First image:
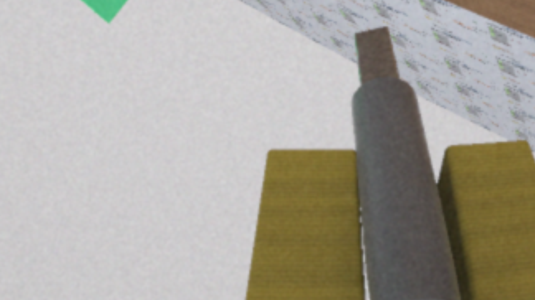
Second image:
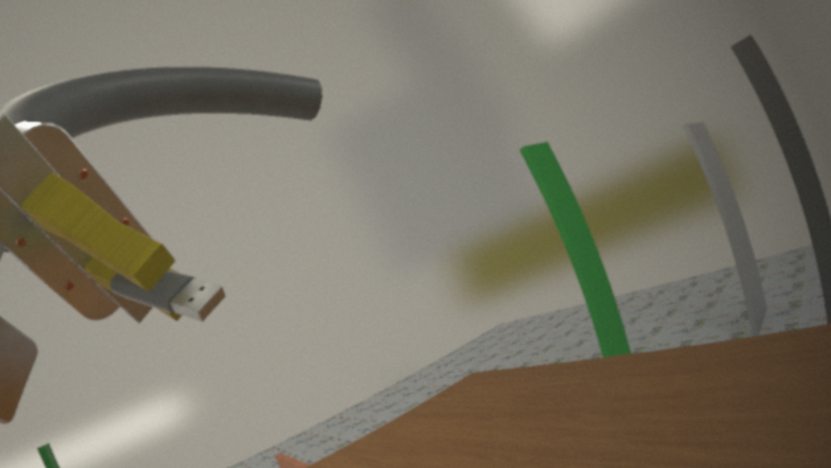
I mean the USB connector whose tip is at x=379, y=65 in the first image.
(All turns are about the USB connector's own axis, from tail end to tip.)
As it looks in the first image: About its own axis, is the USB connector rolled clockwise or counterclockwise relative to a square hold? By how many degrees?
counterclockwise, 14 deg

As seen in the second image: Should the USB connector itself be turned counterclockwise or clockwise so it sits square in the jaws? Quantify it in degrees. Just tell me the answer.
counterclockwise, 14 deg

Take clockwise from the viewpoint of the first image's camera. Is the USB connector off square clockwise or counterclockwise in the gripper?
counterclockwise
